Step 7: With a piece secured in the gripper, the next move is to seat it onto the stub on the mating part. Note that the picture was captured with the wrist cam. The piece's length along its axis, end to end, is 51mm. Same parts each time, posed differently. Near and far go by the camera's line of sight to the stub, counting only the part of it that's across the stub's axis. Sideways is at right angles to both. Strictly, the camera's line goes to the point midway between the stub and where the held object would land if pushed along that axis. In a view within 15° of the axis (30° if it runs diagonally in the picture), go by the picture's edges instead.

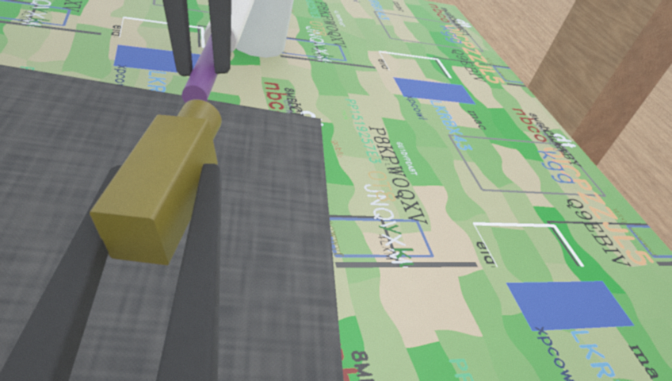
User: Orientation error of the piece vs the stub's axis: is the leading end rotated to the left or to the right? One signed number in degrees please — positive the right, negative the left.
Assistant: 5
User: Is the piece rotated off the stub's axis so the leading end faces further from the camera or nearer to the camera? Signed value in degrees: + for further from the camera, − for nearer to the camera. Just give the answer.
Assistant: -7
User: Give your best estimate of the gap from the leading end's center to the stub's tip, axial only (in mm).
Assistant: 13 mm

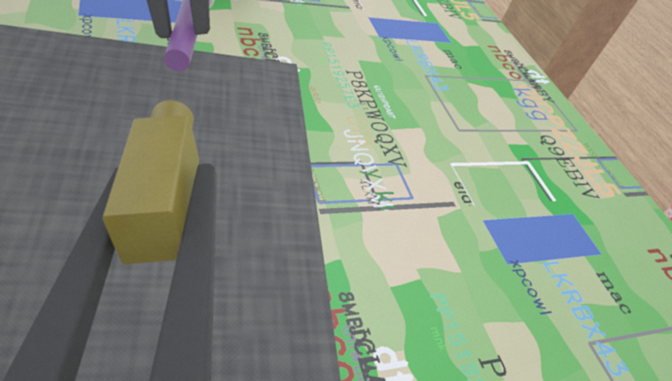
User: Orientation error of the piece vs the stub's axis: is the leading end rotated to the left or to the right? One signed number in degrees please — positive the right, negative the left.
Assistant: -2
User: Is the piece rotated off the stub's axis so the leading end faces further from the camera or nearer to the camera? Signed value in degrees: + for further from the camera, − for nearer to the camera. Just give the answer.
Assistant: 5
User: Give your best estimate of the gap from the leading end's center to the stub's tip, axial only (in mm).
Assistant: 21 mm

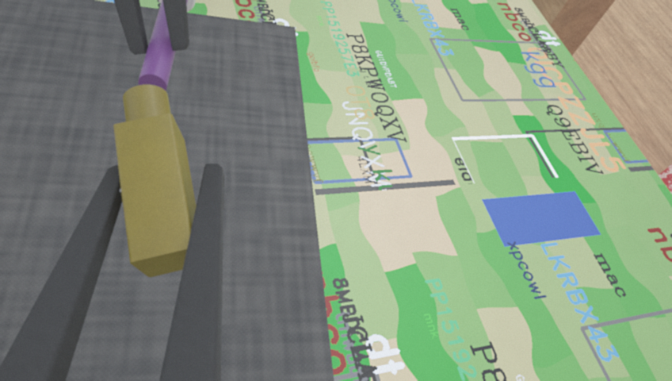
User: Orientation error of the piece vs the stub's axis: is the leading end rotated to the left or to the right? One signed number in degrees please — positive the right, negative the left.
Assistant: -19
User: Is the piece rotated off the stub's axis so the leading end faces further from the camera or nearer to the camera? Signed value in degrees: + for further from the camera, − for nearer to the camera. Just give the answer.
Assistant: -8
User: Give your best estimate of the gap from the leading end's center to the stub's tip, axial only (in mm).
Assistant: 8 mm

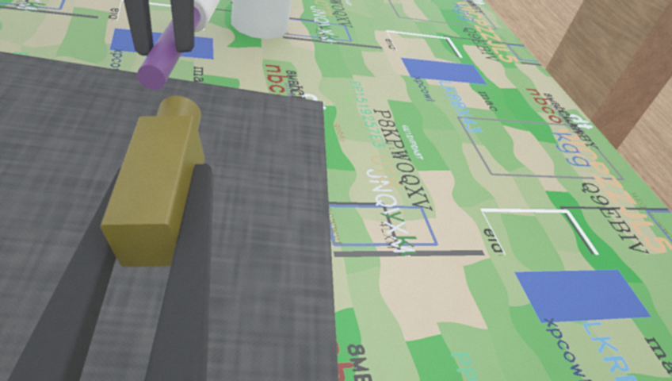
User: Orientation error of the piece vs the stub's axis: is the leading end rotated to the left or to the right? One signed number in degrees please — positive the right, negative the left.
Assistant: -7
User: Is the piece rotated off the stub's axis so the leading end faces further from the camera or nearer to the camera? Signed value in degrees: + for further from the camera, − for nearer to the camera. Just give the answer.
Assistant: -3
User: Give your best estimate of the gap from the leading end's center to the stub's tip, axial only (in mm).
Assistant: 3 mm

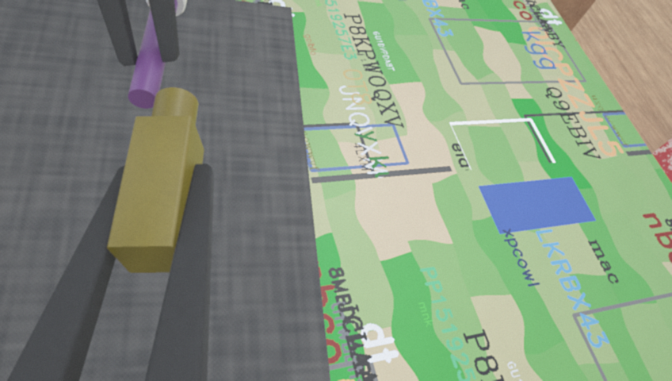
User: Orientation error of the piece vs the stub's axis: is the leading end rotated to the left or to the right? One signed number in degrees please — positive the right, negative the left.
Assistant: -1
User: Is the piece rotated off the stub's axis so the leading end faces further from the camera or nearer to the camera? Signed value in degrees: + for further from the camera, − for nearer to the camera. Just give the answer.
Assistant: -3
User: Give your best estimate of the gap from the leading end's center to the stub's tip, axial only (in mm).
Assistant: 1 mm

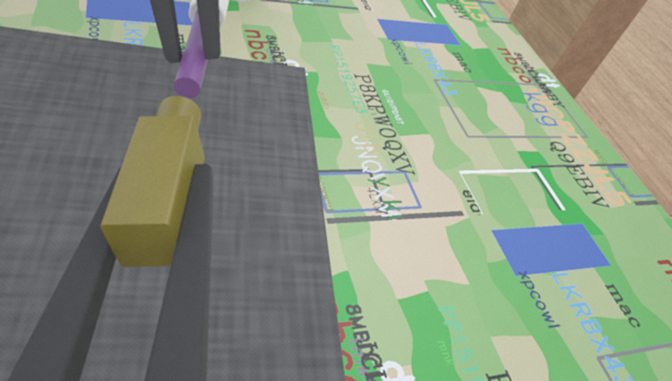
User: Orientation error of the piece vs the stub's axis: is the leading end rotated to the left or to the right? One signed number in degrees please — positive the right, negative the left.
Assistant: 0
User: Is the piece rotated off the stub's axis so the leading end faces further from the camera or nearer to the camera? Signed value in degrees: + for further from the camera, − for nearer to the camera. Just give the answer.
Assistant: 0
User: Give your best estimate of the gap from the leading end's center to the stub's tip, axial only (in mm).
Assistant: 12 mm

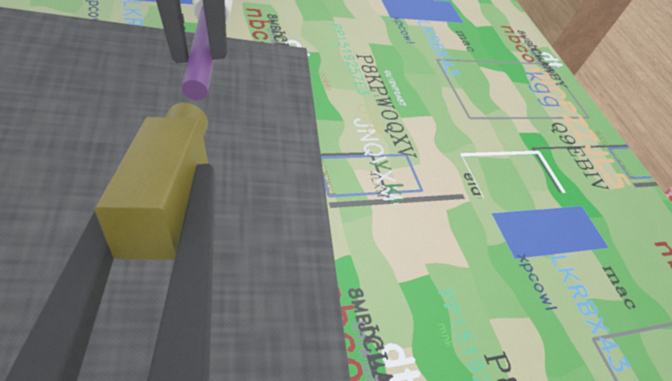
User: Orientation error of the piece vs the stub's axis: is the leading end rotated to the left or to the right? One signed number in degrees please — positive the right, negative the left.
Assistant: 6
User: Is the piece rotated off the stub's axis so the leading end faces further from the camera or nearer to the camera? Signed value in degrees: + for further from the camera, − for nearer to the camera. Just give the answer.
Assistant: 10
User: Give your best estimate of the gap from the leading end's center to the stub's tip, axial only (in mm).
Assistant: 13 mm

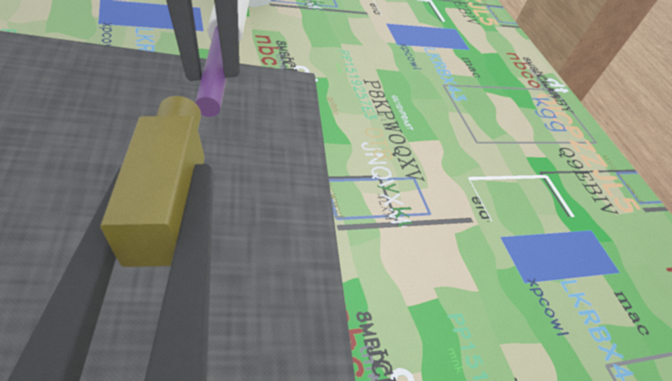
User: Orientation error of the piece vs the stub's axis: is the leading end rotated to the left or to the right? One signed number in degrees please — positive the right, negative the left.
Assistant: 0
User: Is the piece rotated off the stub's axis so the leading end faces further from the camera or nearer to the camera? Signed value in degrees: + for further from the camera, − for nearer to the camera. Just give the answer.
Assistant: 0
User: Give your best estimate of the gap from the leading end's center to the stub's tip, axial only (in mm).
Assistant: 10 mm
